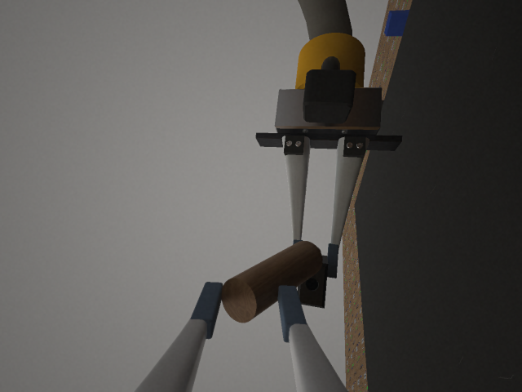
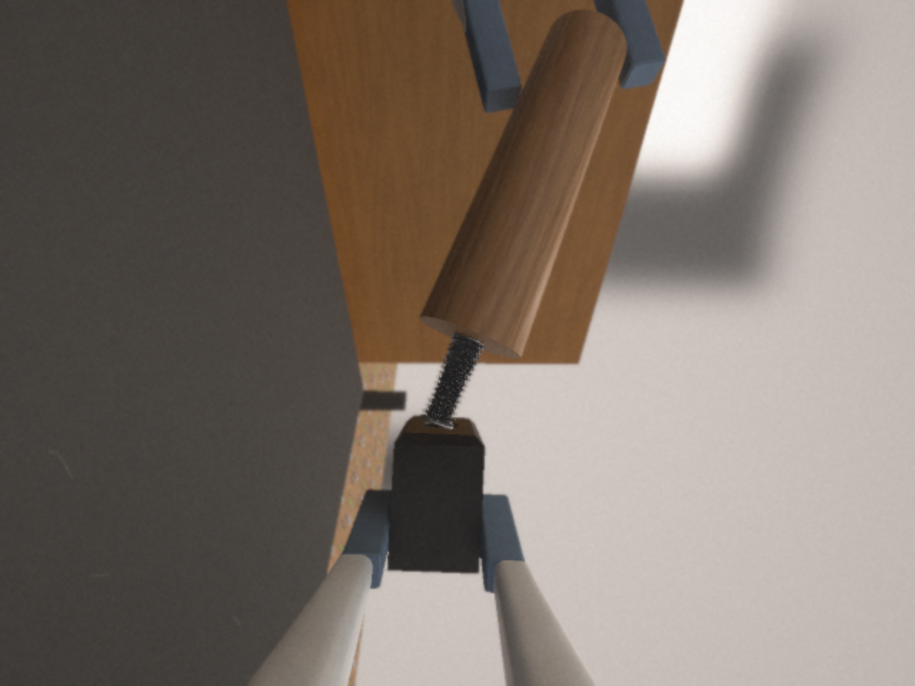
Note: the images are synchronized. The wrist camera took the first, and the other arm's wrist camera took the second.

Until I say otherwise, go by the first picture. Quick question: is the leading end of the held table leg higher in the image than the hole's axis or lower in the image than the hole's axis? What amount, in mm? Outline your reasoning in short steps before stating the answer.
Tip at [316, 251], hole at [312, 284]
Gap along the axis ≈ 4.4 mm
Pushed straight in, it lands at [316, 250]
Its miss has a component of 34.1 px up in the image
Scale that way ≈ 1.3 px/mm
Offset = 34.1 / 1.3 = 26.2 mm
Final answer: higher, 26.2 mm
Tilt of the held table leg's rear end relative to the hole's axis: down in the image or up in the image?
down
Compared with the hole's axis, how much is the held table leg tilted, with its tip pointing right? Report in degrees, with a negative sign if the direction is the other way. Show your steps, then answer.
Tip at [316, 251]
50 mm back along its center line: [285, 270]
If it were straight, that would be at [314, 268]
The difference has a component of 29.1 px left
At about 1.75 px/mm, that's 29.1 / 1.75 = 16.6 mm
Its rear end leans asin(16.6 / 50) = 19° that way, so its tip points right
Final answer: +19
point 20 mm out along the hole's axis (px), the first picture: [311, 293]
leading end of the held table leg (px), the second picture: [435, 423]
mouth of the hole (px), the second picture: [440, 424]
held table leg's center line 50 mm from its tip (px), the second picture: [518, 217]
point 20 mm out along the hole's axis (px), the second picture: [444, 351]
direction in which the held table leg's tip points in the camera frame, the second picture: [-0.37, 0.92, -0.11]
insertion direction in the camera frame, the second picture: [-0.05, 1.00, -0.02]
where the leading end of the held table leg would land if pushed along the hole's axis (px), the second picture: [434, 443]
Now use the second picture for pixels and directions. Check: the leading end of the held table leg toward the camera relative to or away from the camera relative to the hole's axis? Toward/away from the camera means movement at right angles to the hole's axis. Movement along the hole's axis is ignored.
toward
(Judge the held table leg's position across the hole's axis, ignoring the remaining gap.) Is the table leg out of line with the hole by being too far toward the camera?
Yes
